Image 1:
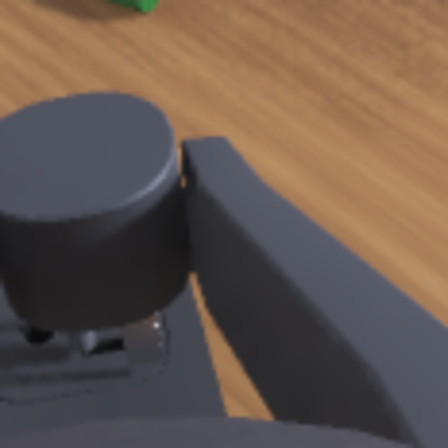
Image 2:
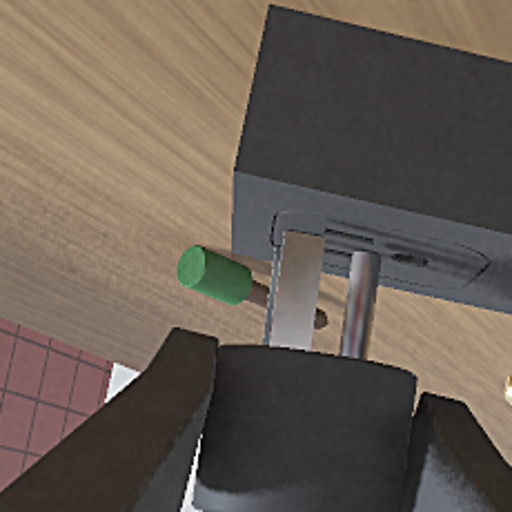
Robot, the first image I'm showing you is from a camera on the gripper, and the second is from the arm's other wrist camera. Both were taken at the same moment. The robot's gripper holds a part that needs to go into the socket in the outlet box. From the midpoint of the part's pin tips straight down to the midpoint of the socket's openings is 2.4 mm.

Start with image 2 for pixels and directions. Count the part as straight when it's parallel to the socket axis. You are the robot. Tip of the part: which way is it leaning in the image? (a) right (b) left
b
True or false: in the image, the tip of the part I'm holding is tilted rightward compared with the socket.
False
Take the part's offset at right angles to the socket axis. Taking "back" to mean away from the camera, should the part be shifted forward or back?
back
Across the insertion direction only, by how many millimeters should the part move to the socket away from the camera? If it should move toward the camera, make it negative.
+7.8 mm
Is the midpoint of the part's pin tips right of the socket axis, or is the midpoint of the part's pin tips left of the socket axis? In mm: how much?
Left, 7.3 mm
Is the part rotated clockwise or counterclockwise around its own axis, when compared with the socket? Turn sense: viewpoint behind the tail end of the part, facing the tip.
Clockwise
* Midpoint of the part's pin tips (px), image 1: (114, 339)
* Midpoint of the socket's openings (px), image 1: (68, 325)
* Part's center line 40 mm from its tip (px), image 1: (75, 171)
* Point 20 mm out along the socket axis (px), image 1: (55, 249)
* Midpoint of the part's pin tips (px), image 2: (331, 246)
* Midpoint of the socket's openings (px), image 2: (376, 252)
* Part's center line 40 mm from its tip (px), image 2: (297, 495)
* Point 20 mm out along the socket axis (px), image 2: (352, 370)
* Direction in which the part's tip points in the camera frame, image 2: [0.14, -0.99, 0.03]
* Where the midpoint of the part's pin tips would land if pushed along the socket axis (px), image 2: (334, 231)
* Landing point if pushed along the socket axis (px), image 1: (115, 347)
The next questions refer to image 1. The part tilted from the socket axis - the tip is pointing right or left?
Right
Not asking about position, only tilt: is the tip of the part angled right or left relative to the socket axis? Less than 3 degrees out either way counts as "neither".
Right
